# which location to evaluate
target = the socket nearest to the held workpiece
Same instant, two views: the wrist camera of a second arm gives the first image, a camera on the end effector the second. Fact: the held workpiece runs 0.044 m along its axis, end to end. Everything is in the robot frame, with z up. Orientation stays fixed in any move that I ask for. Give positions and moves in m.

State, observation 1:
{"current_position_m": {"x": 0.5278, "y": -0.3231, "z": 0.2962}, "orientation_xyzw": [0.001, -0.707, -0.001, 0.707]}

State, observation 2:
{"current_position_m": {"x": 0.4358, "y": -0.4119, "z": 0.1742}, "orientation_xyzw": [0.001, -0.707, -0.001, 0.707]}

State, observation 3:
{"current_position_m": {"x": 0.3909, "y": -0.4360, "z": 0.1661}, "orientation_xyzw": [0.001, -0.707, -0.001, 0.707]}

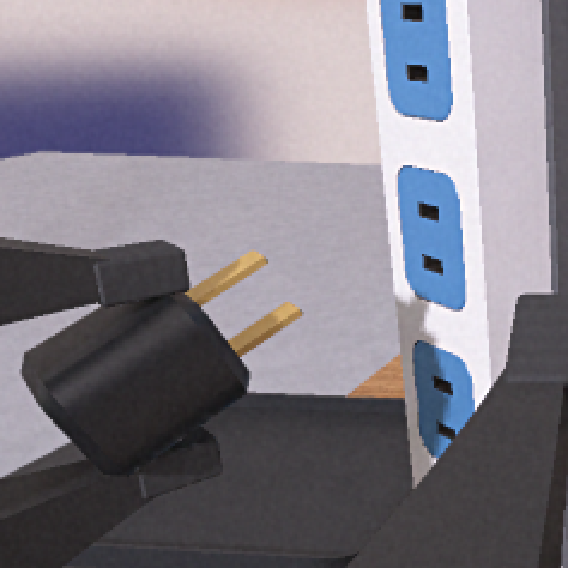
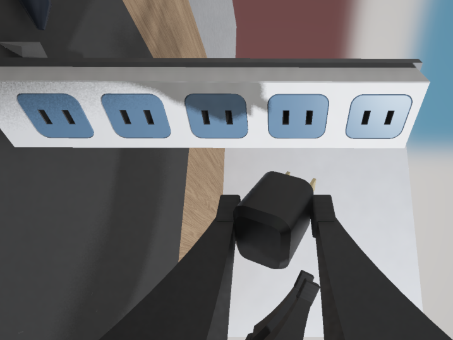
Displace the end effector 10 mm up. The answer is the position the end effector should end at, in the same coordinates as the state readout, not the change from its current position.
{"x": 0.3909, "y": -0.4360, "z": 0.1761}

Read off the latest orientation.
[0.001, -0.707, -0.001, 0.707]

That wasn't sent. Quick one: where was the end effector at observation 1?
{"x": 0.5278, "y": -0.3231, "z": 0.2962}
